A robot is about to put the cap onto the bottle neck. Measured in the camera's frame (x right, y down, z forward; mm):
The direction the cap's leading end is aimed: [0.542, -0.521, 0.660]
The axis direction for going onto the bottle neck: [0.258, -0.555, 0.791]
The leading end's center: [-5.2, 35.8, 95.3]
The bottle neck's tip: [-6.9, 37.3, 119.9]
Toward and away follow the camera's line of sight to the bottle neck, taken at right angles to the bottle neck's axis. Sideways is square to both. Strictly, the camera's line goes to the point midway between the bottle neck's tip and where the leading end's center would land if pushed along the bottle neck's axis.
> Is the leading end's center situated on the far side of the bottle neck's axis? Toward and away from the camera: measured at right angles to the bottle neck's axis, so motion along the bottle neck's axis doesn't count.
No
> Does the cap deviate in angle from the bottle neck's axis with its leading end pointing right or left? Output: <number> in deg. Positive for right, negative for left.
17
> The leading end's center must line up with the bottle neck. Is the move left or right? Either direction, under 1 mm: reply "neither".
Left
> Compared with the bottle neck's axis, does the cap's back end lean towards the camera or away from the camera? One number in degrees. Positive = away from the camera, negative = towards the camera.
7
